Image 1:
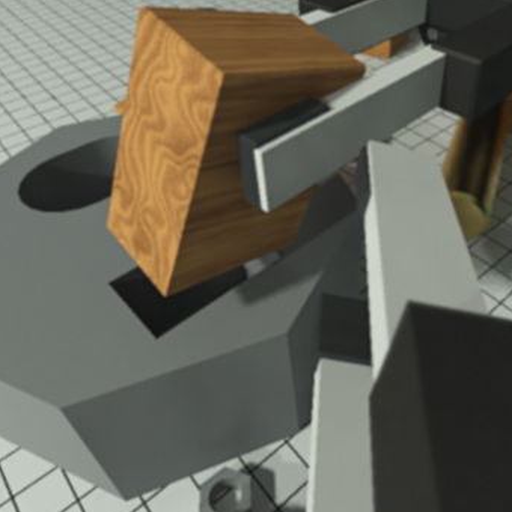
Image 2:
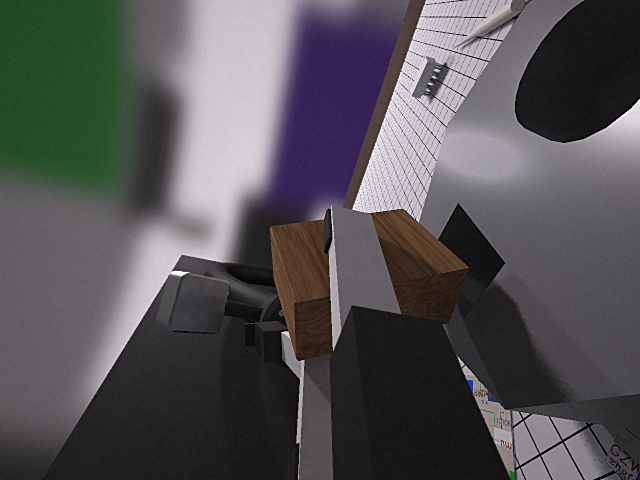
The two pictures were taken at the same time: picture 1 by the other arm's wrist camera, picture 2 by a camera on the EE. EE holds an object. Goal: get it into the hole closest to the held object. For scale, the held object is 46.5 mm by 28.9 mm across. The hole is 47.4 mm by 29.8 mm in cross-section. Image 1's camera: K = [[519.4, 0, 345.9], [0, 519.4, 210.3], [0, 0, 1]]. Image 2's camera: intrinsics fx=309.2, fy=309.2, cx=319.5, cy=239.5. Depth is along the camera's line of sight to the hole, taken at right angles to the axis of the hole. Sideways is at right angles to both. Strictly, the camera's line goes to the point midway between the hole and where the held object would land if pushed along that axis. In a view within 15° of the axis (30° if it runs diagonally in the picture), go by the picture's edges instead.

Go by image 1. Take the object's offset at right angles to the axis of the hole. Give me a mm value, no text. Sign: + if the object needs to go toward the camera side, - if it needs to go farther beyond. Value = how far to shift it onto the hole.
-3.5
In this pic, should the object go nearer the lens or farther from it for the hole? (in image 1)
Farther
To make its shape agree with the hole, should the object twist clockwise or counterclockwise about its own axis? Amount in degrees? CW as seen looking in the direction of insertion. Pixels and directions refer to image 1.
clockwise, 2°
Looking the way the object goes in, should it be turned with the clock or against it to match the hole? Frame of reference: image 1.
With it
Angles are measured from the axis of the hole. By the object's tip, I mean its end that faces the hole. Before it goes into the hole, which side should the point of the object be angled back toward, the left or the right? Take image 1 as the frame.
It should be angled back toward the right.
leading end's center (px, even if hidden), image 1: [205, 237]
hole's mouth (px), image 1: [198, 268]
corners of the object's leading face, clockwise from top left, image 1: [110, 229], [236, 193], [288, 244], [165, 296]
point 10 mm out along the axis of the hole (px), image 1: [192, 246]
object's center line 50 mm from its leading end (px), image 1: [249, 92]
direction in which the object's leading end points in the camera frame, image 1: [-0.36, 0.75, 0.55]
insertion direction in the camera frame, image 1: [0.00, 0.75, 0.66]
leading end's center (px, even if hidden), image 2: [425, 261]
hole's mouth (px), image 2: [461, 255]
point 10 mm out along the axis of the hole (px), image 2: [440, 251]
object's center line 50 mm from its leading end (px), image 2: [317, 281]
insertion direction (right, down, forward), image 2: [0.97, 0.21, 0.12]
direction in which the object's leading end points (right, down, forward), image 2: [0.96, -0.15, 0.26]
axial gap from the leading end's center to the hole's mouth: 15.5 mm
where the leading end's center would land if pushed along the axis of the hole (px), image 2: [457, 268]
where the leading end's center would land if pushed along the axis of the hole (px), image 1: [214, 272]
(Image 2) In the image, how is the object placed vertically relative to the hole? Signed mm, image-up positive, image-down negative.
-5.6 mm
